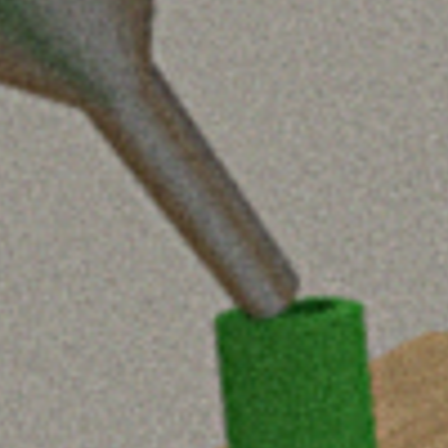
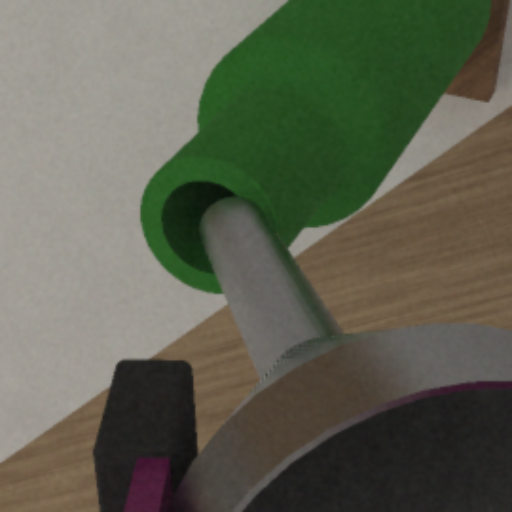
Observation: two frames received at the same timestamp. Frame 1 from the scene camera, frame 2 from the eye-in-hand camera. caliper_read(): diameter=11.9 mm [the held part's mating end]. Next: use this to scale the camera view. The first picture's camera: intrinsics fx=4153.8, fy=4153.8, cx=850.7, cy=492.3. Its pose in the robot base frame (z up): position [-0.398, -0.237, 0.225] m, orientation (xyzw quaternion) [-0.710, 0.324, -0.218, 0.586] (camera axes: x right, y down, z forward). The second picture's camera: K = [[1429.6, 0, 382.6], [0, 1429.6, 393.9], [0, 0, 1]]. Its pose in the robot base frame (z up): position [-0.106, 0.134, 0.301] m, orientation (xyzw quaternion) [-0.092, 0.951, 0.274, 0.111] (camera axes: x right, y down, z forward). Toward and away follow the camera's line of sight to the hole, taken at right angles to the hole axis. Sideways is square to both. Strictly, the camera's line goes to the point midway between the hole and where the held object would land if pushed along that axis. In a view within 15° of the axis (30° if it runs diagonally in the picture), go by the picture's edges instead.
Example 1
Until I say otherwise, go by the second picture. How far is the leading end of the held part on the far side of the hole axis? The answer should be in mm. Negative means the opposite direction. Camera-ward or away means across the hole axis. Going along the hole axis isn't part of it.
-4.5

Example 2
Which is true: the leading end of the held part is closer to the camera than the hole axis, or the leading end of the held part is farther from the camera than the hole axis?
closer

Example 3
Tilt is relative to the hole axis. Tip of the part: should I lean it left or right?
Right.

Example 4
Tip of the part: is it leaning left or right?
Left.
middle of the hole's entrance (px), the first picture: (288, 309)
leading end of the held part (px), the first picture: (271, 297)
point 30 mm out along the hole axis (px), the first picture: (266, 98)
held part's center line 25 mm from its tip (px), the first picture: (175, 165)
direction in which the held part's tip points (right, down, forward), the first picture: [0.44, 0.69, 0.58]
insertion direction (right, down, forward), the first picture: [0.07, 0.97, 0.22]
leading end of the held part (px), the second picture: (232, 227)
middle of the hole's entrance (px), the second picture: (208, 228)
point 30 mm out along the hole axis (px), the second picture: (121, 325)
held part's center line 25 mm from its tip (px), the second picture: (280, 316)
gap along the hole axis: 2.8 mm
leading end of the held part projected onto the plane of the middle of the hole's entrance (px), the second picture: (239, 219)
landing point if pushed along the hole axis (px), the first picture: (273, 316)

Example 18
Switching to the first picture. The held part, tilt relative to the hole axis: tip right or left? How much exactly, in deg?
26° right

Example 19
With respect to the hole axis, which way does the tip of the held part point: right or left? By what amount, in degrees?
26° right
